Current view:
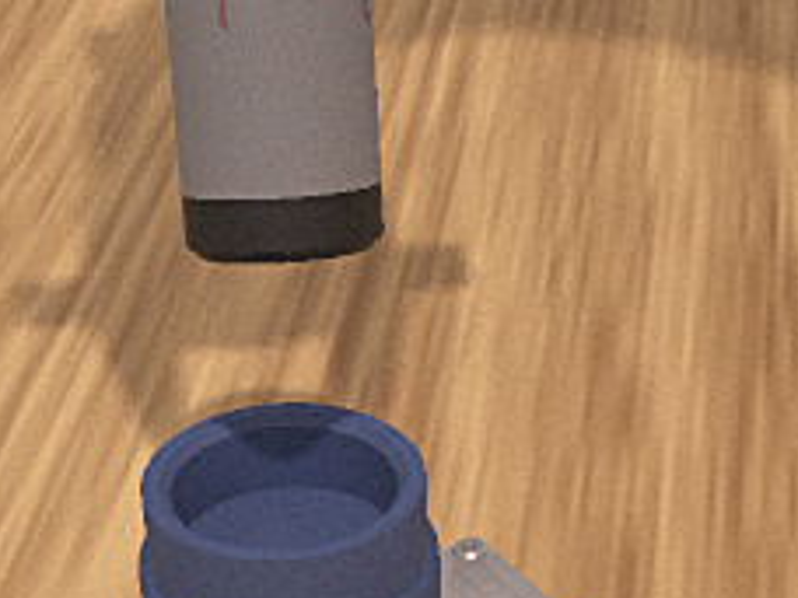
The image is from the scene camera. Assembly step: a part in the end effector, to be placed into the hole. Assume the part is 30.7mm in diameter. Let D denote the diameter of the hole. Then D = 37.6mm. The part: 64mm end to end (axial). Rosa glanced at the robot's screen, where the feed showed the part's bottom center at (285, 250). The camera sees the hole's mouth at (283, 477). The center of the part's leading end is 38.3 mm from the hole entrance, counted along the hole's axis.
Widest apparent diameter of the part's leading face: 172 px
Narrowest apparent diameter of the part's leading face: 24 px
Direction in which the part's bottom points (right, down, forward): [0.06, 0.92, 0.38]
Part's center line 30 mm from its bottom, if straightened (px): (273, 61)
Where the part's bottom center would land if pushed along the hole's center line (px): (300, 462)
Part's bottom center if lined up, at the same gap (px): (267, 265)
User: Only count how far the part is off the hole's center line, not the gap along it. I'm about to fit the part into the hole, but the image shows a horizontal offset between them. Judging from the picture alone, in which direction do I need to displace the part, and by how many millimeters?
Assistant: Left, 3 mm.
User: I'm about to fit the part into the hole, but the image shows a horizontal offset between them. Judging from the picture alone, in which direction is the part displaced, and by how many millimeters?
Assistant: Right, 3 mm.
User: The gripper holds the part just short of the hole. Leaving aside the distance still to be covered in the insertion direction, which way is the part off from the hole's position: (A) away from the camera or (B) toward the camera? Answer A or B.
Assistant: A
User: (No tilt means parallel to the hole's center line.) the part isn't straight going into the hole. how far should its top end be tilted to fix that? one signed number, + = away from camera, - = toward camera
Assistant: -20°
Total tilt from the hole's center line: 20 deg
